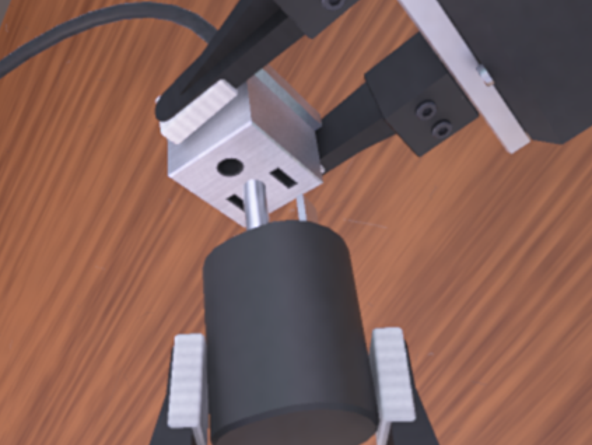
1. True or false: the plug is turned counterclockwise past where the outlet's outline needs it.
False

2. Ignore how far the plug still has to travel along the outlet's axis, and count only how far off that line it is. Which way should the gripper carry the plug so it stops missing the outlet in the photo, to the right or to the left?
It should carry it to the left.

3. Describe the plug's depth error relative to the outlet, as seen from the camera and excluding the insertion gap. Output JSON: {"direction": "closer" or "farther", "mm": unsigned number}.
{"direction": "closer", "mm": 3.9}
